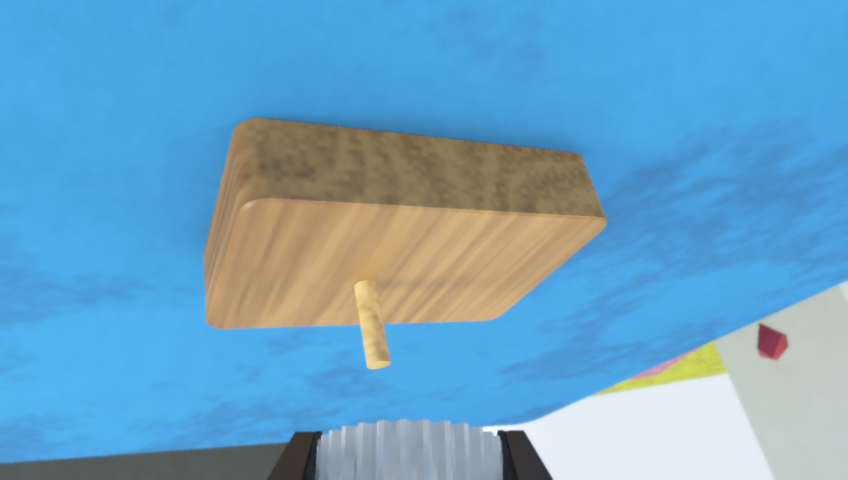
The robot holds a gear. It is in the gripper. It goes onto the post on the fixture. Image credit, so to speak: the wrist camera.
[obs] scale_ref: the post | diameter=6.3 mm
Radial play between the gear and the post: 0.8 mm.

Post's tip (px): (378,364)
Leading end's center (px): (409,444)
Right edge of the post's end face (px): (390,362)
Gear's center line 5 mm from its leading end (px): (409,466)
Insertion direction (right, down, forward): [-0.19, -0.86, 0.47]
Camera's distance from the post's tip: 17.3 cm
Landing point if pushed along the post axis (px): (392,351)
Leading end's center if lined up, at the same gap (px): (394,454)

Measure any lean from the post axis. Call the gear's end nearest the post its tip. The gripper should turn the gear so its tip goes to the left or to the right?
So the tip goes to the left.

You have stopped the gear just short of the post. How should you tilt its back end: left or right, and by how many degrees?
Right, 11°

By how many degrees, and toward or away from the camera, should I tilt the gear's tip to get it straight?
3 degrees, toward the camera.

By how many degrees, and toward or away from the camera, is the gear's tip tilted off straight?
3 degrees, away from the camera.

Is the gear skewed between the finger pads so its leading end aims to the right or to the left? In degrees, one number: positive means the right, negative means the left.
0

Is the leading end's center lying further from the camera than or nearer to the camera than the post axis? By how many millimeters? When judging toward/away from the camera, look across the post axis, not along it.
9.4 mm nearer

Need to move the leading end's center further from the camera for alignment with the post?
Yes
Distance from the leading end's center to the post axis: 10.3 mm
